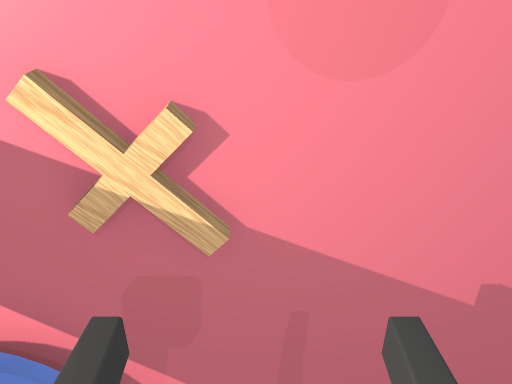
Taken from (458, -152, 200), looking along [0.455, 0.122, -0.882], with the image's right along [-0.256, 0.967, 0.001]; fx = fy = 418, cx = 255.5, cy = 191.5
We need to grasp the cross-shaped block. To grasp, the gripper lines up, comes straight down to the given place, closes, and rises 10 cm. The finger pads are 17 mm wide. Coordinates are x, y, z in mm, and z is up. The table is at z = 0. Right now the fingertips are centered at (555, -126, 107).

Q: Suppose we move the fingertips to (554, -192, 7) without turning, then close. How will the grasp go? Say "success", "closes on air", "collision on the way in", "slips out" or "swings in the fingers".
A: success

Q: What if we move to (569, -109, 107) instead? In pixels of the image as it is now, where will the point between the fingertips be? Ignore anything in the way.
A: (294, 376)

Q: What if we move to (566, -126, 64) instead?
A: (248, 275)
